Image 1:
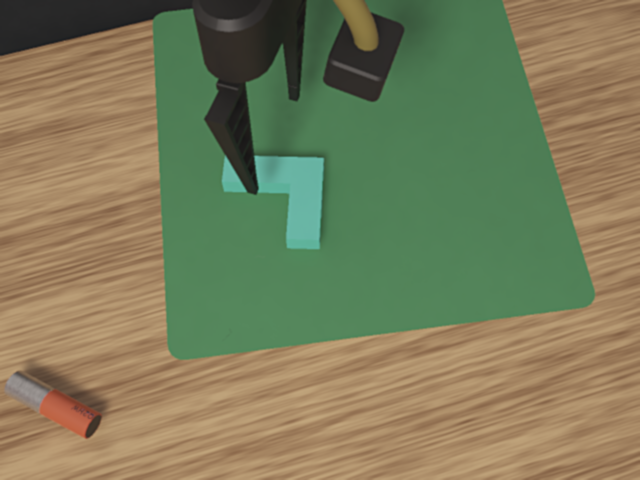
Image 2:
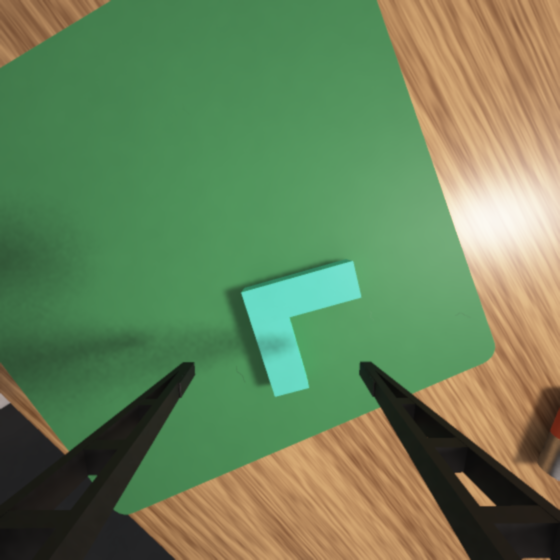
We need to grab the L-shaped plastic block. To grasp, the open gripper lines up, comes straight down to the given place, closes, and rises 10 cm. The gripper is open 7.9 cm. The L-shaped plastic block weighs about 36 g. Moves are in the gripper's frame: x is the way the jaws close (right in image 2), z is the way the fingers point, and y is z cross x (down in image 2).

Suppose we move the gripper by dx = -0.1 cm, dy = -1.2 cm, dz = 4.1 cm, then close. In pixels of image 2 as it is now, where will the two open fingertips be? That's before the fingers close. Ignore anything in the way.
[214, 315] and [336, 315]

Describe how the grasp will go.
It's held firmly, and lifts cleanly.

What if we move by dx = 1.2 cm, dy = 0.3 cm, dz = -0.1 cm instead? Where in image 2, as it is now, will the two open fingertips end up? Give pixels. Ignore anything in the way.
[219, 375] and [384, 375]
